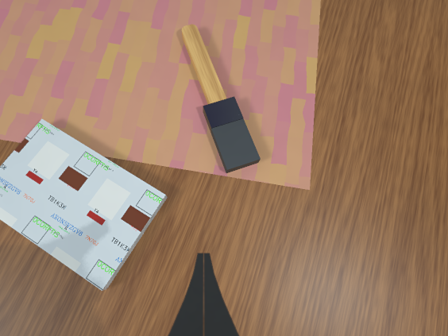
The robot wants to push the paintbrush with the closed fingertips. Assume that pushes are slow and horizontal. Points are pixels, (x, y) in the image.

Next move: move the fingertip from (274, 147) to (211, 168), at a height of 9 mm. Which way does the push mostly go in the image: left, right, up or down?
left

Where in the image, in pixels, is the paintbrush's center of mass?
(217, 101)

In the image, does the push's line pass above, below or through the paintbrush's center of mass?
Below it

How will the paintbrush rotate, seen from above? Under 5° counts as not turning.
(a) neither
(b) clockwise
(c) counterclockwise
b
